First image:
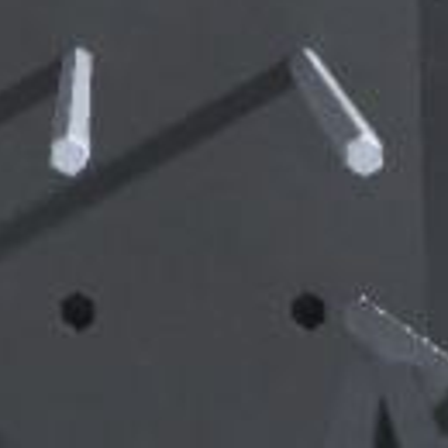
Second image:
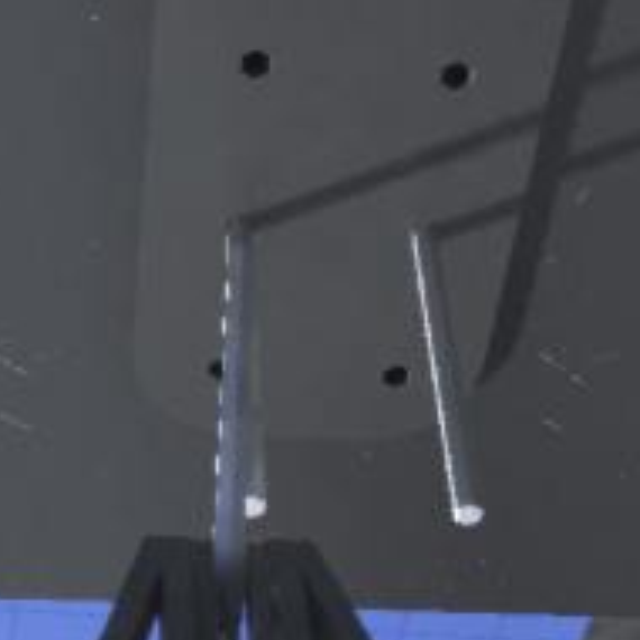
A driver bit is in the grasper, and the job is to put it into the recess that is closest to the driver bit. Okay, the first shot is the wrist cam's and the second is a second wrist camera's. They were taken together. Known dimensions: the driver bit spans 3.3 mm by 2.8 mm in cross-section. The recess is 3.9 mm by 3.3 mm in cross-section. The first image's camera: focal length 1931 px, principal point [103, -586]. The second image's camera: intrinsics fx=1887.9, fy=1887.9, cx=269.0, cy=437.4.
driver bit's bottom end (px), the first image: [359, 316]
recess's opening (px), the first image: [307, 312]
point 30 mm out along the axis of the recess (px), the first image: [344, 410]
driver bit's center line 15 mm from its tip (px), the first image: [392, 340]
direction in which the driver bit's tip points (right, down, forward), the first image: [-0.05, 0.31, 0.95]
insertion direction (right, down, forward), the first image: [0.00, 0.18, 0.98]
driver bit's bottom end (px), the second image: [241, 252]
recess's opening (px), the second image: [256, 64]
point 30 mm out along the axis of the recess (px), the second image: [267, 229]
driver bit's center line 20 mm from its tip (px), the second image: [235, 398]
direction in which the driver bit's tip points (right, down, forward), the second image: [0.02, -0.80, 0.61]
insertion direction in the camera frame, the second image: [-0.04, -0.71, 0.71]
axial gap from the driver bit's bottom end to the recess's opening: 26.1 mm
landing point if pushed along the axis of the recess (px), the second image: [234, 110]
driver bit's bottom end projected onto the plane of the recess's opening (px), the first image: [326, 244]

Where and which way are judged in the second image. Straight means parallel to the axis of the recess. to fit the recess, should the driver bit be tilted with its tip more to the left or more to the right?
left

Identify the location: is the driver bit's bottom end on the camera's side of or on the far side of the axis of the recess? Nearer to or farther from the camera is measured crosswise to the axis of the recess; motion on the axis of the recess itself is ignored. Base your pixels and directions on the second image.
far side

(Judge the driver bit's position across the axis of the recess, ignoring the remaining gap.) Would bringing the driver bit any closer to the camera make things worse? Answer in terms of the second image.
No

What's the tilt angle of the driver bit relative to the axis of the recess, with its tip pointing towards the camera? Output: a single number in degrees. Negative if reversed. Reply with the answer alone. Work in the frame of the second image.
7

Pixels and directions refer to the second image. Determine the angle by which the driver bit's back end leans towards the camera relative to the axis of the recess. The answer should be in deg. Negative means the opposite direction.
-7

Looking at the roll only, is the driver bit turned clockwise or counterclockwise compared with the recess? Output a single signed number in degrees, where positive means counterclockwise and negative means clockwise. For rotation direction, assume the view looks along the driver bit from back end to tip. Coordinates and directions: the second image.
0

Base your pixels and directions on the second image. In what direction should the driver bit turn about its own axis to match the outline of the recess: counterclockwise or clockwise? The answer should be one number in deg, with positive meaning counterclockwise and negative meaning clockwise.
0

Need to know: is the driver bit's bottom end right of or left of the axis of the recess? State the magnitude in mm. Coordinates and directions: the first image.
right, 2.0 mm
